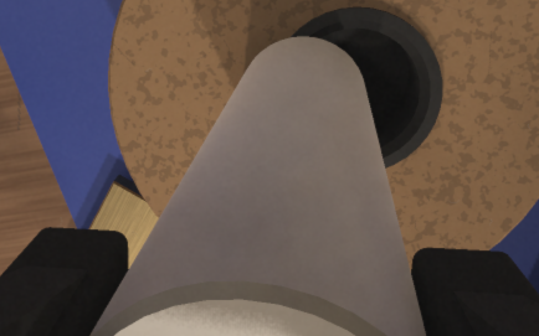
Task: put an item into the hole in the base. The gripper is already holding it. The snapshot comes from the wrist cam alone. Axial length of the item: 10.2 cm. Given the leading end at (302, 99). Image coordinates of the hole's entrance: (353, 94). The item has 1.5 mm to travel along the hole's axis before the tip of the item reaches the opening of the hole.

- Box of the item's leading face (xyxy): [240, 36, 365, 157]
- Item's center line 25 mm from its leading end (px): (296, 132)
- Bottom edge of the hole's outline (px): (349, 155)
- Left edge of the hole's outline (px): (288, 92)
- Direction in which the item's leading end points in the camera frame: [0.16, -0.32, 0.94]
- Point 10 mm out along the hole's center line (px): (356, 105)
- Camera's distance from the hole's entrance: 14.2 cm
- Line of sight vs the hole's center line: 14°
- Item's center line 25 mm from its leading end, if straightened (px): (298, 130)
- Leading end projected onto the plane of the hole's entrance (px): (302, 97)
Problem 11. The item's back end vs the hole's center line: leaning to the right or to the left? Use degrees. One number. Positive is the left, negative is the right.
0
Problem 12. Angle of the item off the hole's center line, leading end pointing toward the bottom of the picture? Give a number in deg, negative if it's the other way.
-1
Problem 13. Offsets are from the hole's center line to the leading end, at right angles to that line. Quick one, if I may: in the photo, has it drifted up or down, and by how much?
Down, 1 mm
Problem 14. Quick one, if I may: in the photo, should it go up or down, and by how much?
Up, 1 mm
